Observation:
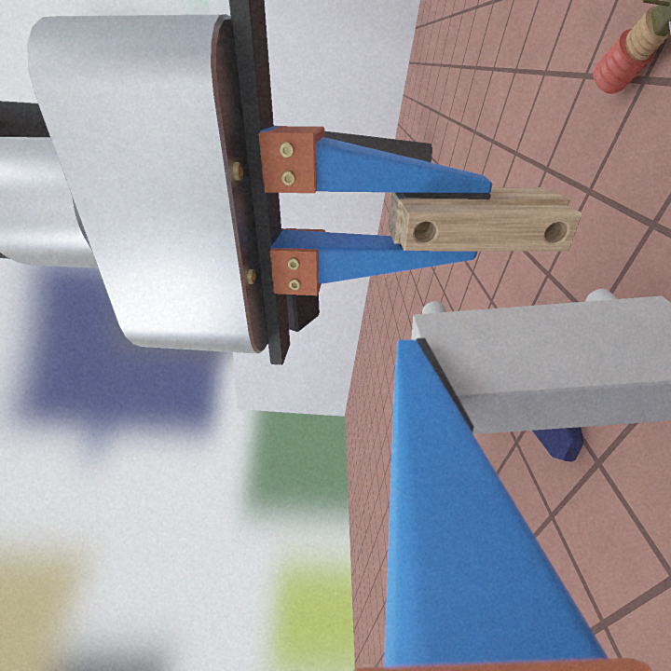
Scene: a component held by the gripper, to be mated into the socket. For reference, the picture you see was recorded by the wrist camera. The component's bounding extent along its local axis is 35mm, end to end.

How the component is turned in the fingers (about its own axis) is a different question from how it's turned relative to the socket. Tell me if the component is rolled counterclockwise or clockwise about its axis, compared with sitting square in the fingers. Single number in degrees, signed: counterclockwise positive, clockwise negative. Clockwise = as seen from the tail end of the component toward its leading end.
4.4
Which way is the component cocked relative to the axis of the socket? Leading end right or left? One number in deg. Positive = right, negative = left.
-1.5
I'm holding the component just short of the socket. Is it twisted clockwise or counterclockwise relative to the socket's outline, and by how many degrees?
Counterclockwise, 4.4 degrees.
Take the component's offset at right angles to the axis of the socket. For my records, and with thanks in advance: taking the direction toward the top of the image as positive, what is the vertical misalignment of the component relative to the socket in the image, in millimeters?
-8 mm
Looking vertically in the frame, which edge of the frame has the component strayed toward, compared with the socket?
The bottom edge
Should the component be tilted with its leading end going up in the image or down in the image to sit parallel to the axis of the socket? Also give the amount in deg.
Down, 5.4 deg
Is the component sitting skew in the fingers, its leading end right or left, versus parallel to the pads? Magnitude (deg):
0.0 deg
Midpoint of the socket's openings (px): (491, 232)
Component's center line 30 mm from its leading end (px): (576, 389)
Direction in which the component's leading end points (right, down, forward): [-0.03, -0.62, 0.78]
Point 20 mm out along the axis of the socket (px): (517, 256)
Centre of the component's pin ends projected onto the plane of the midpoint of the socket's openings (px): (474, 256)
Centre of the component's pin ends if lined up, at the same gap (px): (537, 274)
